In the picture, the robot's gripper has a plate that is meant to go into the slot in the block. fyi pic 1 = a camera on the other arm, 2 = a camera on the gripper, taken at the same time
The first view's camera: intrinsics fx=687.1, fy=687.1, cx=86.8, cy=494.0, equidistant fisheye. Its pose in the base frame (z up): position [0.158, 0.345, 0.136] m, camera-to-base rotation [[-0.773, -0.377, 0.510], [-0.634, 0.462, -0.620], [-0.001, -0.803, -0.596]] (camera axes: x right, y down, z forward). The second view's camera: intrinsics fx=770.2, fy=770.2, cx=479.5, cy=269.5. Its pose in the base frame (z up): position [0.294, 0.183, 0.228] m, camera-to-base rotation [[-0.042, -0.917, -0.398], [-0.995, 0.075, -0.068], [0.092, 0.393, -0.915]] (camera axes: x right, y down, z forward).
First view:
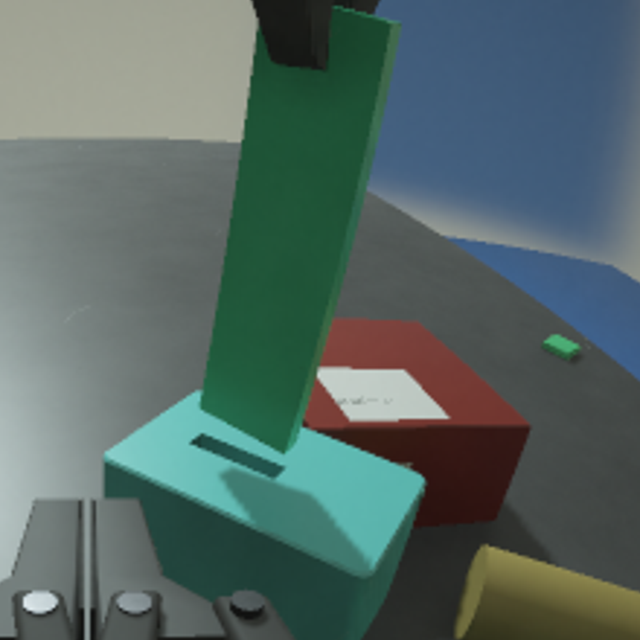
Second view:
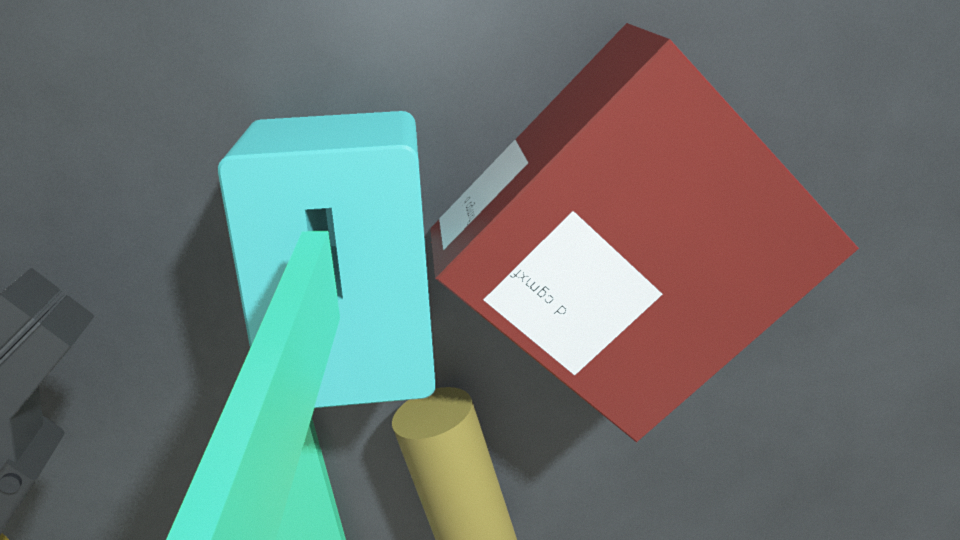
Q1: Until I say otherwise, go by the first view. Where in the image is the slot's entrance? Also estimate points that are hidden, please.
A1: (237, 455)
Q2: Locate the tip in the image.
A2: (247, 425)
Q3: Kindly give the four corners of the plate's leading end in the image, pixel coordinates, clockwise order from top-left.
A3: (198, 409), (211, 398), (296, 443), (284, 455)
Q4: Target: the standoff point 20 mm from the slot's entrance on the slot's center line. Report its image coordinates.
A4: (246, 385)
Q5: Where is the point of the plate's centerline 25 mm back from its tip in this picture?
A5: (266, 342)
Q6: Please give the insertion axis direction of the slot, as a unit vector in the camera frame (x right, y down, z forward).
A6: [0.00, 0.80, 0.60]
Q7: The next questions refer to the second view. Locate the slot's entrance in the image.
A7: (324, 255)
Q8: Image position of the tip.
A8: (321, 275)
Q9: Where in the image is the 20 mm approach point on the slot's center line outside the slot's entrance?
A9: (316, 287)
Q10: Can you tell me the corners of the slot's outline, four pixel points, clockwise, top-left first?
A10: (304, 209), (331, 207), (343, 299), (317, 301)
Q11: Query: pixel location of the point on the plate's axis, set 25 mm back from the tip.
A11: (300, 335)
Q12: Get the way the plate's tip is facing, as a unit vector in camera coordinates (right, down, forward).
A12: [0.01, -0.52, 0.86]
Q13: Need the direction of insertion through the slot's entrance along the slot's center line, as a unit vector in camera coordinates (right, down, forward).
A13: [-0.09, -0.39, 0.91]
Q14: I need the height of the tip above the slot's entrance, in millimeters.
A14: 9
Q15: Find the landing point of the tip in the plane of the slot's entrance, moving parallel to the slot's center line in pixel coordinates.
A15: (325, 261)
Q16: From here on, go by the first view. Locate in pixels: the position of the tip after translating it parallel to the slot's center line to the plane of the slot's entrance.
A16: (242, 457)
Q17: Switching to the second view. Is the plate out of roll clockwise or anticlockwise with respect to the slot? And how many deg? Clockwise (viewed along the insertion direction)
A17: 1° clockwise
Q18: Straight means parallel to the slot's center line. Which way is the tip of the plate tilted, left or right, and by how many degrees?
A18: Right, 3 degrees
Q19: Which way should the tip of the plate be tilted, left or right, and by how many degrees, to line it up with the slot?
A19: Left, 3 degrees
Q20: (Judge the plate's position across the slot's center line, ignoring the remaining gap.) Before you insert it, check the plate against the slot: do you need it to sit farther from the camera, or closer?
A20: Closer
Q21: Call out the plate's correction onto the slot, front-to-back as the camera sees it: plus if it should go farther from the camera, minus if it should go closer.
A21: -1 mm
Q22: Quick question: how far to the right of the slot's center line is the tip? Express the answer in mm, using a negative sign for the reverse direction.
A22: 1
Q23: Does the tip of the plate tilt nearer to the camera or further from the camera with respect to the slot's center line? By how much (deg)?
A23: 9° nearer
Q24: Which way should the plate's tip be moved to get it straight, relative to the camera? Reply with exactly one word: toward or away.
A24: away
